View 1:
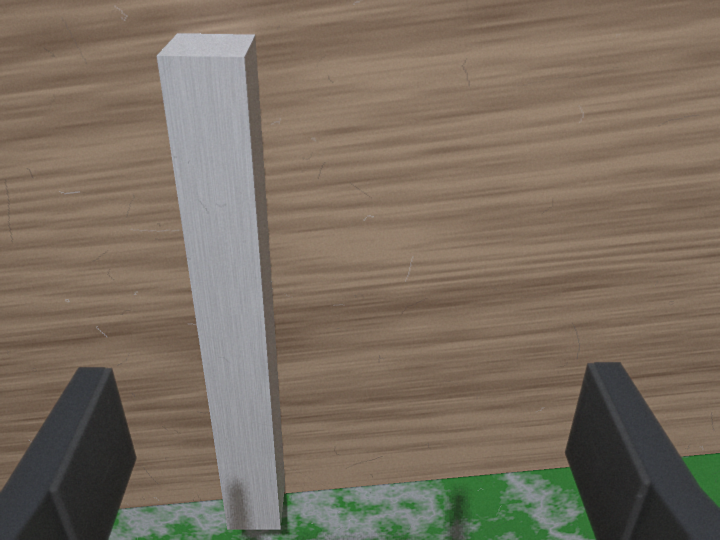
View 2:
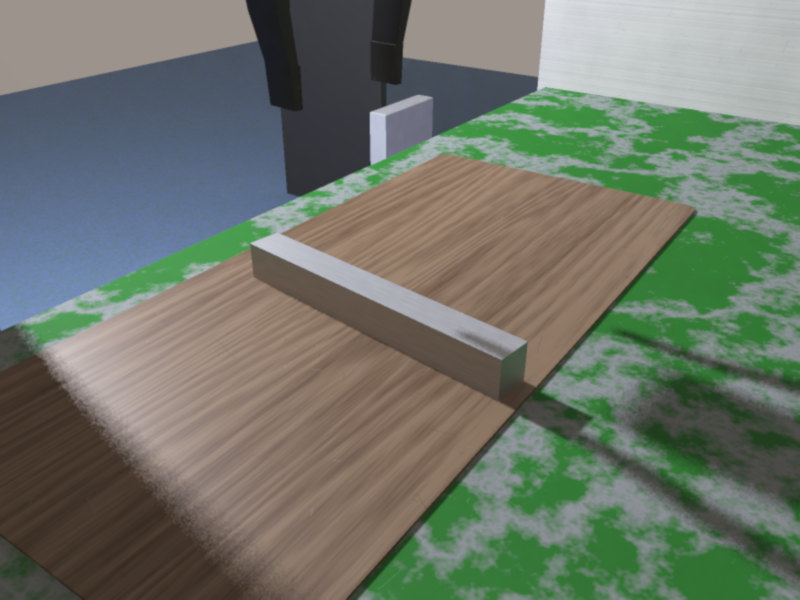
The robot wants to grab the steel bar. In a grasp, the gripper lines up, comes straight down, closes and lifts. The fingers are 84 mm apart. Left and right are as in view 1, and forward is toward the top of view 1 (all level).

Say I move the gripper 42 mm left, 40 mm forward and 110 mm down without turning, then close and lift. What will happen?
It swings in the fingers, since they grip too far from its center of mass.

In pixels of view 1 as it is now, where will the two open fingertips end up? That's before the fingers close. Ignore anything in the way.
[63, 44] and [349, 43]
